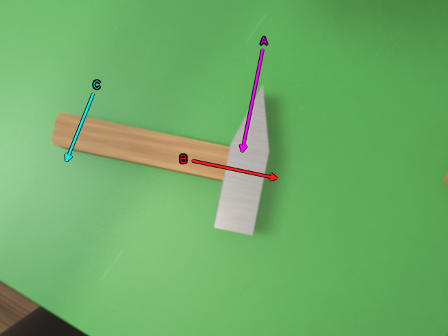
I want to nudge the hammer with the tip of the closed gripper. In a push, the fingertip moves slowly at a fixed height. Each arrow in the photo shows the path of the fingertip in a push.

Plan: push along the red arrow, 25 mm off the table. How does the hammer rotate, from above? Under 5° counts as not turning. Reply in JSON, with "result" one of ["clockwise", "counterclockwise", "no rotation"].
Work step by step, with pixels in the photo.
The push goes from [192, 160] to [276, 178].
In the photo, it goes mostly right.
The center of mass is at [235, 171].
The push's line passes through the center of mass.
Pushing right, through the center of mass, slides it with almost no turn.
Answer: {"result": "no rotation"}
